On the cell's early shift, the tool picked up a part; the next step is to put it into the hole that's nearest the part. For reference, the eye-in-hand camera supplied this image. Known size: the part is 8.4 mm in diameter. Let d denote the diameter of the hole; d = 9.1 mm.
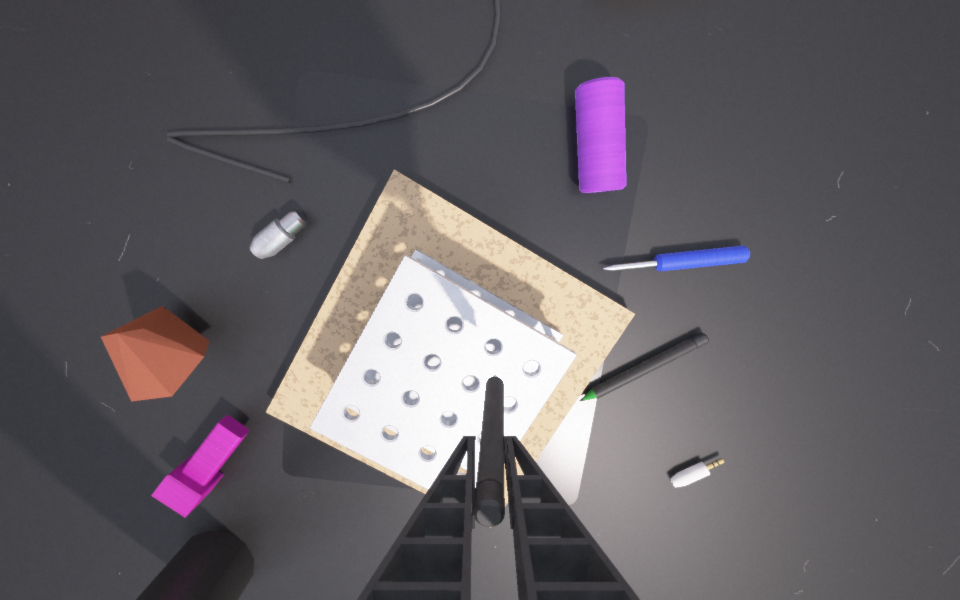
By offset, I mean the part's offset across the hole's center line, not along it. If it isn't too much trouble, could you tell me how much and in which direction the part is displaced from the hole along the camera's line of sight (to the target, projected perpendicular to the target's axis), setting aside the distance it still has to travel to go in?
5.4 mm away from the camera

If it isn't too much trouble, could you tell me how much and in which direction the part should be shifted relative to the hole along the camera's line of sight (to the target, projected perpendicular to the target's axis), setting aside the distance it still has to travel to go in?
5.4 mm toward the camera

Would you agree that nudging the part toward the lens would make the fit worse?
No

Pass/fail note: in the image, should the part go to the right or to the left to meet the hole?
To the right

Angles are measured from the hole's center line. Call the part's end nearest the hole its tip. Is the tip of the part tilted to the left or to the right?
The tip is tilted to the right.
